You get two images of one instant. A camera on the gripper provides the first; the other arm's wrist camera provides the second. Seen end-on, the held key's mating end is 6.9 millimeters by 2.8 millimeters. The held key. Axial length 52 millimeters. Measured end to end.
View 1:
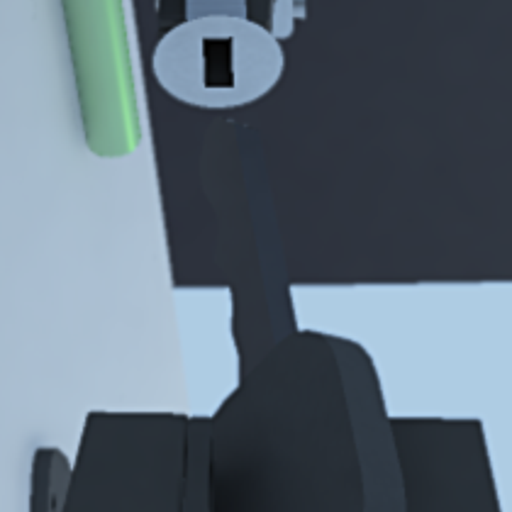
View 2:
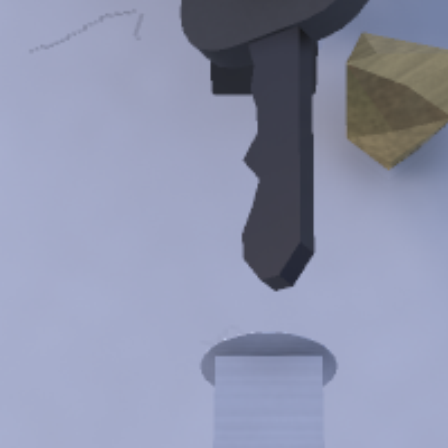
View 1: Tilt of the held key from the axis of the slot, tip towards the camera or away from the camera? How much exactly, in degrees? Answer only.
0°
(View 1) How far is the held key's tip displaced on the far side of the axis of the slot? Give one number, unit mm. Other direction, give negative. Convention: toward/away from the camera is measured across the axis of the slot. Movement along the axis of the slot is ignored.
-0.8
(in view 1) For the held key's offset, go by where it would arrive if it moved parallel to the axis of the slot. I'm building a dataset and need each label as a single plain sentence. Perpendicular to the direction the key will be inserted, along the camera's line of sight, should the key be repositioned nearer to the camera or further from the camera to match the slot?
It should be repositioned further from the camera.
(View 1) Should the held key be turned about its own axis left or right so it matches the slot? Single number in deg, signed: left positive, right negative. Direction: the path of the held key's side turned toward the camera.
31
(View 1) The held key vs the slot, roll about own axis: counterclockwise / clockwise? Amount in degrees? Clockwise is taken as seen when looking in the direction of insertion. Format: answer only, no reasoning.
31° clockwise
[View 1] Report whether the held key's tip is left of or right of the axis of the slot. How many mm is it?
0.3 mm right
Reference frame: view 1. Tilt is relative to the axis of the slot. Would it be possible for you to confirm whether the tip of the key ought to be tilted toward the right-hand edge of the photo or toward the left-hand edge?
It ought to be tilted toward the right-hand edge.
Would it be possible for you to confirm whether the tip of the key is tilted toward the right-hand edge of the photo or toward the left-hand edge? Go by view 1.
It is tilted toward the left-hand edge.
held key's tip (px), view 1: [223, 126]
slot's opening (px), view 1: [218, 62]
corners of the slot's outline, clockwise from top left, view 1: [202, 37], [232, 36], [233, 87], [204, 87]
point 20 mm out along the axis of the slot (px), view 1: [223, 219]
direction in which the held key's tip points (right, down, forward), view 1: [-0.15, -0.78, 0.61]
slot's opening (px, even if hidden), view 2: [268, 367]
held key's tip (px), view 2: [276, 283]
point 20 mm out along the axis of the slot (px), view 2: [268, 197]
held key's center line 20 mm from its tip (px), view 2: [277, 111]
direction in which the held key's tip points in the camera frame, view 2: [0.00, 0.91, -0.42]
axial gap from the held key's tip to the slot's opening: 9.3 mm
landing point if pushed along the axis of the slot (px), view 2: [277, 365]
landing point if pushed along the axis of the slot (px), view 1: [221, 57]
